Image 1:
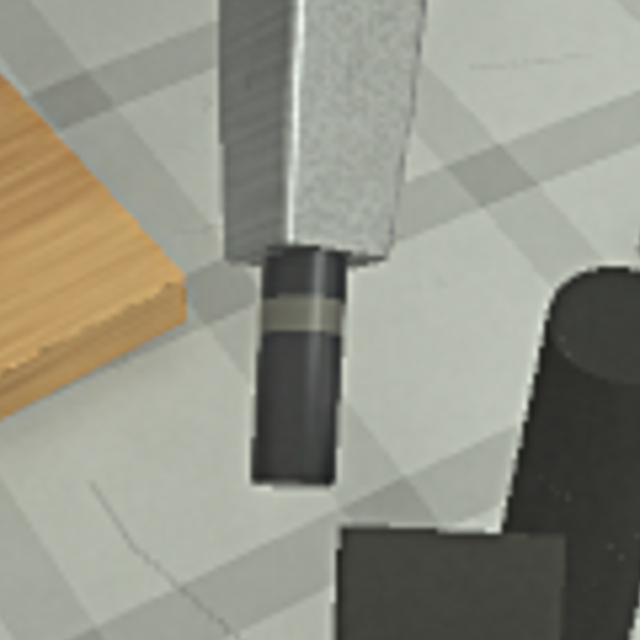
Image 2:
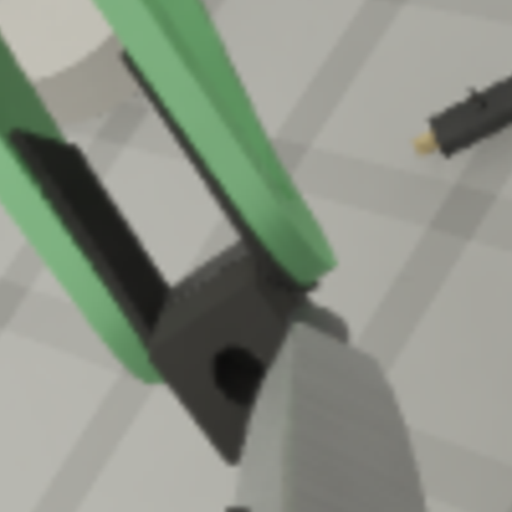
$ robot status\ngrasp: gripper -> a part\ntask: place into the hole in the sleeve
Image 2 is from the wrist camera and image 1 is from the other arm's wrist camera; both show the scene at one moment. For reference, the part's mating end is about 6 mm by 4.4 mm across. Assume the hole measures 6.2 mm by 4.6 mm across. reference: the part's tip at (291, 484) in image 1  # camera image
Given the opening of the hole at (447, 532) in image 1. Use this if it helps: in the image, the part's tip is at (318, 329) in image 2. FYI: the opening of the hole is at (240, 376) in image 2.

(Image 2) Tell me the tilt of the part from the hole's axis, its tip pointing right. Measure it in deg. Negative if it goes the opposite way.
-1

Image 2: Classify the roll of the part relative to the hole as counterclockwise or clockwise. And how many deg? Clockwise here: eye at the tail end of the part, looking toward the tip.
Counterclockwise, 29°

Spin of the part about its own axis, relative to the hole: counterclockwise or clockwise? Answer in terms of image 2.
Counterclockwise

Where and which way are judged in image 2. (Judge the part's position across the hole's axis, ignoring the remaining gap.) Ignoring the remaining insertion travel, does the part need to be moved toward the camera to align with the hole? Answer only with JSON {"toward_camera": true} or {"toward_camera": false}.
{"toward_camera": false}

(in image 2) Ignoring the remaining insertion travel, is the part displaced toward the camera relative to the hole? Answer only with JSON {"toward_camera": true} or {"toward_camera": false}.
{"toward_camera": true}

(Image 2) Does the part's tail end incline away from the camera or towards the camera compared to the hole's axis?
Away
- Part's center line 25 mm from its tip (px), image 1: (318, 49)
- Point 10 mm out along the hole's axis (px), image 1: (456, 353)
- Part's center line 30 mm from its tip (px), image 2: (323, 449)
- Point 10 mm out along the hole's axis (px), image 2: (236, 410)
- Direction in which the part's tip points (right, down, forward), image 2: [0.04, -0.48, 0.88]
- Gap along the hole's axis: 2 mm
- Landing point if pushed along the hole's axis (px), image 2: (318, 322)
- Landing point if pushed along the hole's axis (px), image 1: (289, 523)

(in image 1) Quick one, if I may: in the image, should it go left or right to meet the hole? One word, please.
right

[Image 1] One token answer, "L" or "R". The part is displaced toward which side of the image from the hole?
L
